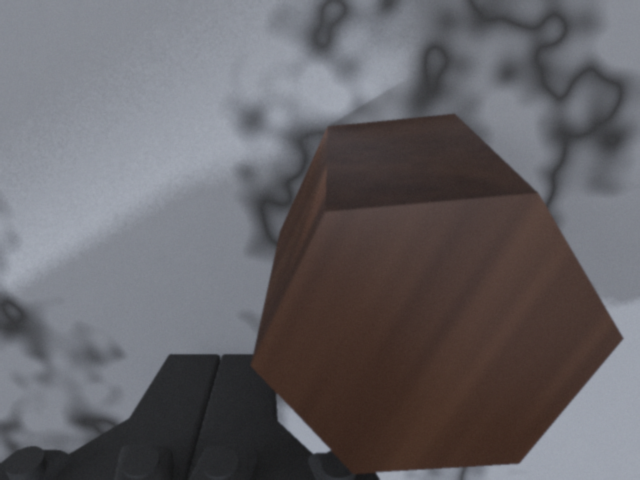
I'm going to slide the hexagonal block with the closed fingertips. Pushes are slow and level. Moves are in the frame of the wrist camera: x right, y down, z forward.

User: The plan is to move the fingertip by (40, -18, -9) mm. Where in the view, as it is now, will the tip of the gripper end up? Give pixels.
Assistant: (461, 285)

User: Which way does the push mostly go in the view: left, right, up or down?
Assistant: right

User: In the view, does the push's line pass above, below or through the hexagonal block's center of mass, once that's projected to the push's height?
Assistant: Below it

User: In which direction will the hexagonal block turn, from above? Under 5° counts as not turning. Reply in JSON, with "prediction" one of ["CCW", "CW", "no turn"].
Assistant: {"prediction": "CCW"}
